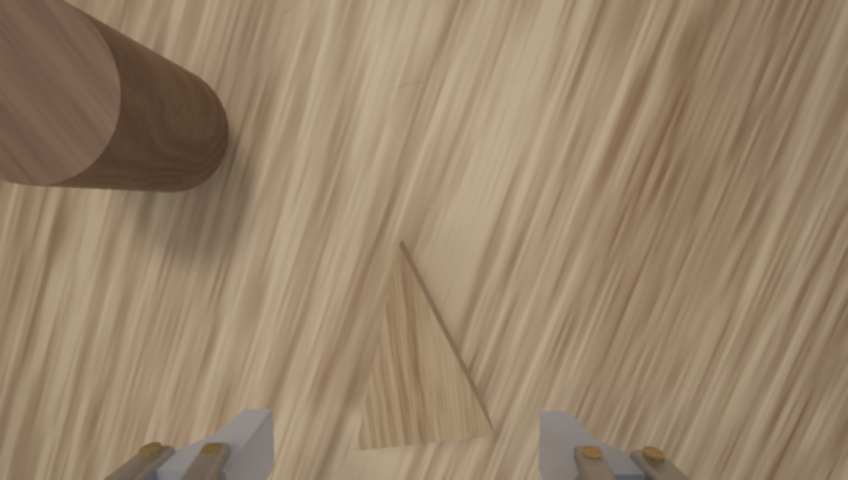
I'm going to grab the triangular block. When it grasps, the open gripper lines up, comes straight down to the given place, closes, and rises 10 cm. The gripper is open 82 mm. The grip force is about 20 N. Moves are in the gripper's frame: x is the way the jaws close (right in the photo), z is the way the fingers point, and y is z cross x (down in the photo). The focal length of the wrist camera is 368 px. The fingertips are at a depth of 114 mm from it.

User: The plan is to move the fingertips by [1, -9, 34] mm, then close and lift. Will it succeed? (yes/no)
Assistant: yes

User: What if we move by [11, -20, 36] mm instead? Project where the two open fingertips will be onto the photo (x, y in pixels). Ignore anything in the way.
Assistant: [337, 335] and [542, 337]

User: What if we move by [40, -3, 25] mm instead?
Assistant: [407, 389] and [627, 391]

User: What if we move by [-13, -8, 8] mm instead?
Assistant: [242, 401] and [492, 402]

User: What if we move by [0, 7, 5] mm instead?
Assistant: [281, 448] and [533, 450]
